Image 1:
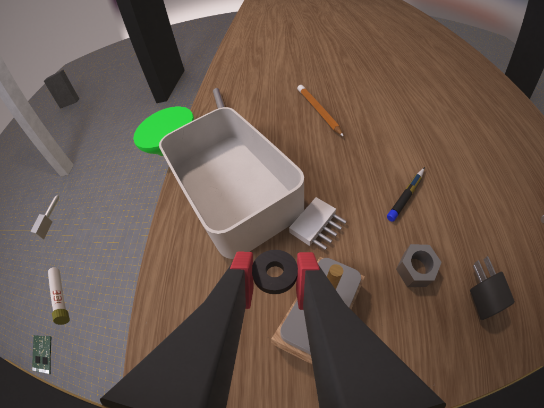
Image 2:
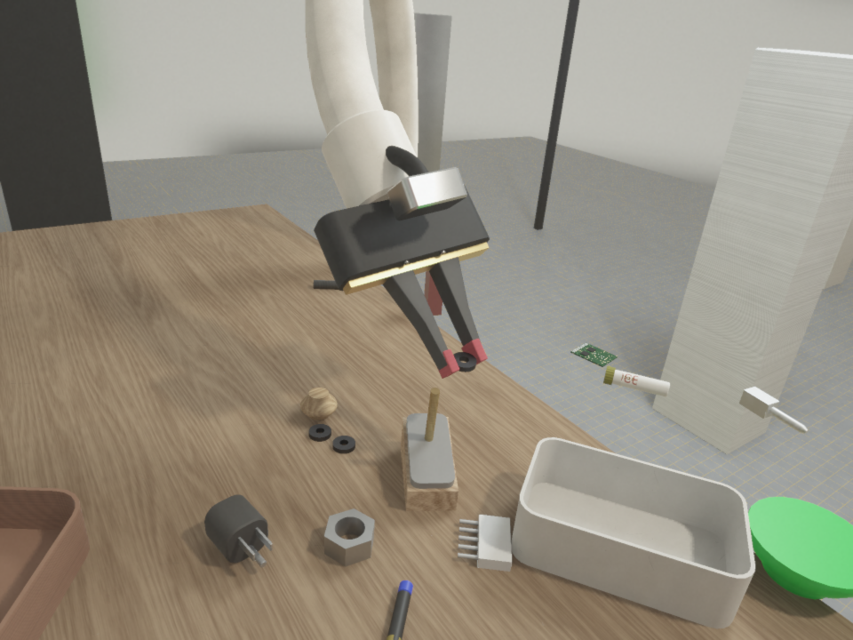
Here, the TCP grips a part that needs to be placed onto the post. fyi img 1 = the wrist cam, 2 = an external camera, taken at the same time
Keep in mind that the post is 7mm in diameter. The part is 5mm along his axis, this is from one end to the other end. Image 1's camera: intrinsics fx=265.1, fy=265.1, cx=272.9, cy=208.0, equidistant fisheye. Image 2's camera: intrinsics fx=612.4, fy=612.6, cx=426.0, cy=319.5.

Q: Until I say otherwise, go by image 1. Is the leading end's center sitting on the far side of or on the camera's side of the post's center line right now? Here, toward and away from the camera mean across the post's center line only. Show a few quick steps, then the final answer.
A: Image 1: leading end at (275,274), post at (336,270)
Image 2: leading end at (463,364), post at (435,390)
Let g be the gap along the axis, d the offset away from image 1's camera, and s the offset to the right in image 1
s ≈ -27.1 mm
In image 1 it looks -11.0 mm out along the axis: 0.55 g + 0.82 d + 0.16 s = -11.0
In image 2 it looks 22.8 mm out along the axis: 0.71 g - 0.63 d - 0.31 s = 22.8
Solving: g = 8.2 mm, d = -13.6 mm
=> camera's side
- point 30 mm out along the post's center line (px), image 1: (350,230)
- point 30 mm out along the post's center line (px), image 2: (439,360)
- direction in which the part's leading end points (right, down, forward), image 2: [-0.10, 0.83, 0.55]
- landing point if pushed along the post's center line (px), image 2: (461,372)
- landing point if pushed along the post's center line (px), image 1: (274,282)
